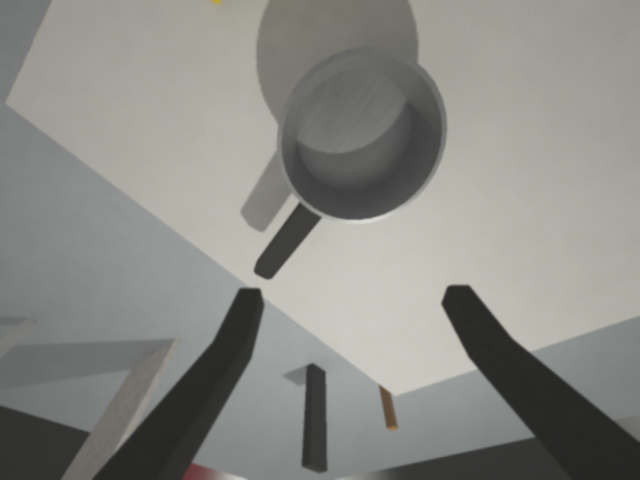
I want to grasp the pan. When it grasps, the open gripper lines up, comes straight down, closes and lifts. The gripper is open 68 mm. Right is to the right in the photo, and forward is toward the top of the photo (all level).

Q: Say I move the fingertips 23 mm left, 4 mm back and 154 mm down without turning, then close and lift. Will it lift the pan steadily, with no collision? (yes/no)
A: no
